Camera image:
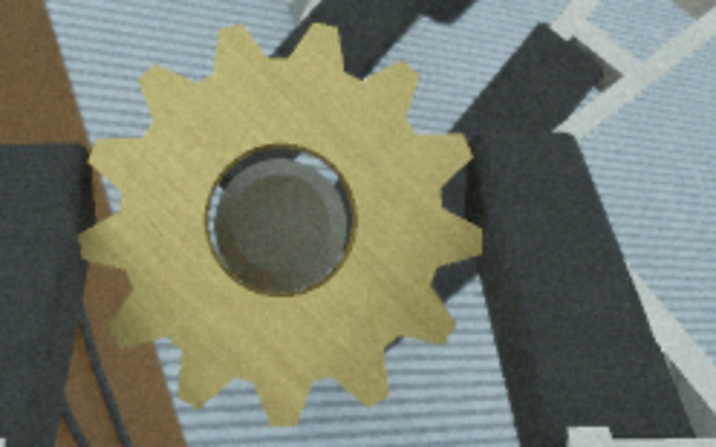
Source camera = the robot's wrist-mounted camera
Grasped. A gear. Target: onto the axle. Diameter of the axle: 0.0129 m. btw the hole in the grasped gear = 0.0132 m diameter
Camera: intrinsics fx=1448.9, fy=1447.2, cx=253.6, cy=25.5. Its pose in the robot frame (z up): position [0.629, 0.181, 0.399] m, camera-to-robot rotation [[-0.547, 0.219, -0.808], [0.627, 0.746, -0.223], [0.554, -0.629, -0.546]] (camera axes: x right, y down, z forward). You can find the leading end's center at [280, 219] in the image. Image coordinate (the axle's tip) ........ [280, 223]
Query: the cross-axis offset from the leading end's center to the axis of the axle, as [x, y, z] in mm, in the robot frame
[-0.1, -0.1, 0.1]

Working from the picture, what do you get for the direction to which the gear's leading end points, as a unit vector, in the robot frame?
[-0.78, -0.11, -0.62]

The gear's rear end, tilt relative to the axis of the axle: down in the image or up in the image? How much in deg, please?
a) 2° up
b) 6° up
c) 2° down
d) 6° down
d

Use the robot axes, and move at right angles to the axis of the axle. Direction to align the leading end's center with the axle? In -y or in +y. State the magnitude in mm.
0 mm
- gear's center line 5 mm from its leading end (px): [280, 219]
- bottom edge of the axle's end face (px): [280, 272]
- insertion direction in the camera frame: [0.01, 0.23, 0.97]
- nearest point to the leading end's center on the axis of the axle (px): [280, 218]
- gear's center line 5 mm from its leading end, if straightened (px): [280, 214]
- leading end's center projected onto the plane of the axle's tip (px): [280, 224]
